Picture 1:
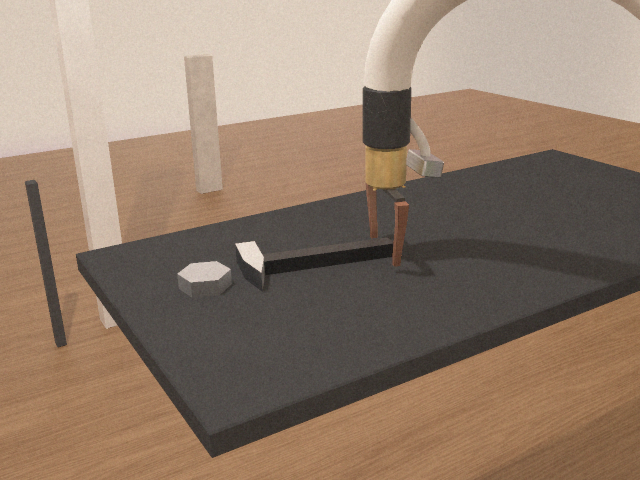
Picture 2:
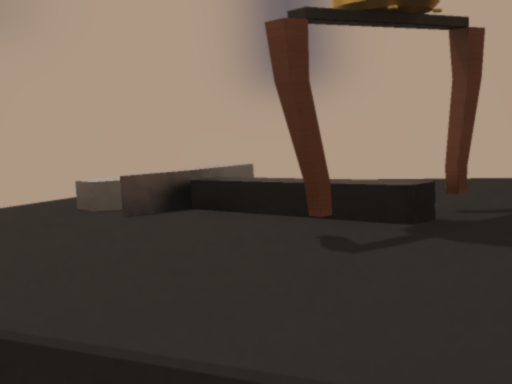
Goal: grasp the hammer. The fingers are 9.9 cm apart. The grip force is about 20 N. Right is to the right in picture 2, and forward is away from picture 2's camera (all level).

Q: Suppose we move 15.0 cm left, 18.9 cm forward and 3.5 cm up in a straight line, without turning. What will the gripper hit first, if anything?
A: Nothing
